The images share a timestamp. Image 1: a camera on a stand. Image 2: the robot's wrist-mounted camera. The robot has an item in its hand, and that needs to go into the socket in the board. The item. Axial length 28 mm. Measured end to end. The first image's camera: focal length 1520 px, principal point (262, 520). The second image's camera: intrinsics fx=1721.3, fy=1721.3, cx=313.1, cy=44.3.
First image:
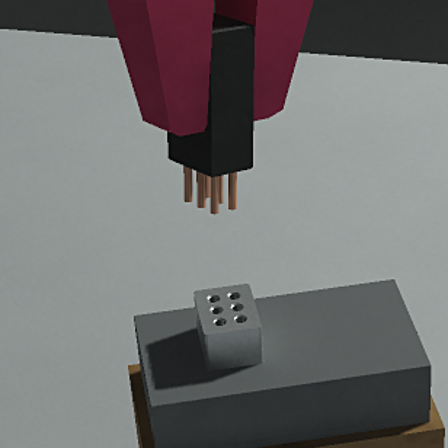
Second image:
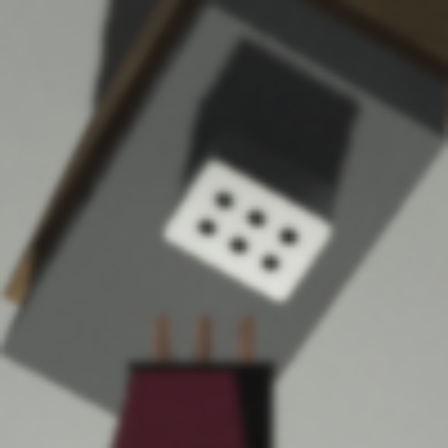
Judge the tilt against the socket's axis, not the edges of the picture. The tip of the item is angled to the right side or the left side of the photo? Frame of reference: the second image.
It is angled to the left side.
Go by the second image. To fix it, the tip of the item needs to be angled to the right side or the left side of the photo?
It needs to be angled to the right side.
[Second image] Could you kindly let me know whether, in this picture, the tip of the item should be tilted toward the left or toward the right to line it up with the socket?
The tip should be tilted toward the right.
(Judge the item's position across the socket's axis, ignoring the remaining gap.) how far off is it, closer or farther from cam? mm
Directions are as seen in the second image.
closer, 1.9 mm
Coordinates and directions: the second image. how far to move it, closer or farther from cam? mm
farther, 1.9 mm
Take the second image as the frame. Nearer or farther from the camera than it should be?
nearer
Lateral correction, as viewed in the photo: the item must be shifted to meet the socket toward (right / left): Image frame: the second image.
Right
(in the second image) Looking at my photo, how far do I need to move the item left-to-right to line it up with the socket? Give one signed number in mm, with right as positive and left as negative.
+1.1 mm
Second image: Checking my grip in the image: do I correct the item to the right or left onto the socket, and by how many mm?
Right, 1.1 mm
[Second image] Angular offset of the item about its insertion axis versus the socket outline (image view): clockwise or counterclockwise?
counterclockwise
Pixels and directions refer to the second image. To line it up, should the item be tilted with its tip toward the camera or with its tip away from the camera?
Tilt it 9° with its tip away from the camera.
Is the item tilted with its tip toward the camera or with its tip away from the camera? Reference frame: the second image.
It's tilted 9° with its tip toward the camera.
